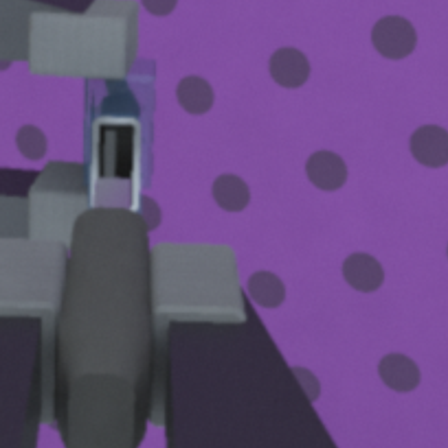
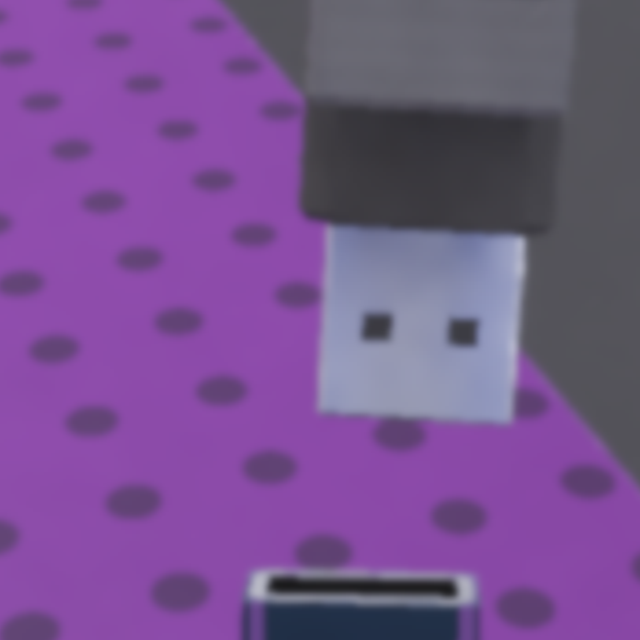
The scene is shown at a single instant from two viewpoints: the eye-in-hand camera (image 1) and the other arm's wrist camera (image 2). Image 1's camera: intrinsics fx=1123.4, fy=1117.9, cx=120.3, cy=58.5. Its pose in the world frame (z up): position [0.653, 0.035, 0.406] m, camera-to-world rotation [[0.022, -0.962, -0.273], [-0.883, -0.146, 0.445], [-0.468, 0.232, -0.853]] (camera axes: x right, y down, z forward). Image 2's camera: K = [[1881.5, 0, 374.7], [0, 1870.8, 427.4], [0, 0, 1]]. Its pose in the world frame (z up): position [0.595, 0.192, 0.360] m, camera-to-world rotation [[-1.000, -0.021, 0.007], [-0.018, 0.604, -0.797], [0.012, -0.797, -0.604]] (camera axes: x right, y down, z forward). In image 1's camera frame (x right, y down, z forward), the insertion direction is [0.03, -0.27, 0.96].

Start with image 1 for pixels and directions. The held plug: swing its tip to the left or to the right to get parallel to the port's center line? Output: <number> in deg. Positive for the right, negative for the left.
1

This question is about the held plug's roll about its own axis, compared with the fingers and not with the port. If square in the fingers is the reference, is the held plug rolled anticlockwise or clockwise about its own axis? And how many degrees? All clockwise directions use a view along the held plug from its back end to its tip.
0°

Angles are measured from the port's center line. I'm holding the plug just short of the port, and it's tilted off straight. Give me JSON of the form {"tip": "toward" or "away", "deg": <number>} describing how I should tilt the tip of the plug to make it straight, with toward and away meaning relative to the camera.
{"tip": "away", "deg": 2}

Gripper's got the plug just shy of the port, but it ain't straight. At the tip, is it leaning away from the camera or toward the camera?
Toward

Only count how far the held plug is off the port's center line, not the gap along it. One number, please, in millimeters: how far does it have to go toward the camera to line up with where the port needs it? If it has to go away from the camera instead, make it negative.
+3 mm

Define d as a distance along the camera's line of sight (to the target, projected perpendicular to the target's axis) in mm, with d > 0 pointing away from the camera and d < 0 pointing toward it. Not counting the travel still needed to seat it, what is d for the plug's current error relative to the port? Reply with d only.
3

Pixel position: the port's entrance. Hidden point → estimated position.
[115, 165]

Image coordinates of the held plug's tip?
[112, 220]

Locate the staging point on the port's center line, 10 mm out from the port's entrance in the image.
[113, 194]

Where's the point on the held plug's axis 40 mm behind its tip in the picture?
[101, 409]

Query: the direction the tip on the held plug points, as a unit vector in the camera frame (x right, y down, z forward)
[0.02, -0.31, 0.95]

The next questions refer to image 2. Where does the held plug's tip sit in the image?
[414, 414]

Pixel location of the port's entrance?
[362, 587]

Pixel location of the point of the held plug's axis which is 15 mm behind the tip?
[428, 176]

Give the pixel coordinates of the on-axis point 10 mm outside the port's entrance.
[365, 435]

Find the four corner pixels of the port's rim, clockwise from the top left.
[268, 575], [457, 579], [460, 600], [263, 595]

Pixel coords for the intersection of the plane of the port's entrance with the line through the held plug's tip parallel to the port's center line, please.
[409, 588]

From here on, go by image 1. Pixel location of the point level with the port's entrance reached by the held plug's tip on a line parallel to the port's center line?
[115, 186]

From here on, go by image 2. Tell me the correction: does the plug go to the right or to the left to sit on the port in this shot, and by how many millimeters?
To the left, 3 millimeters

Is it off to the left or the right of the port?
right
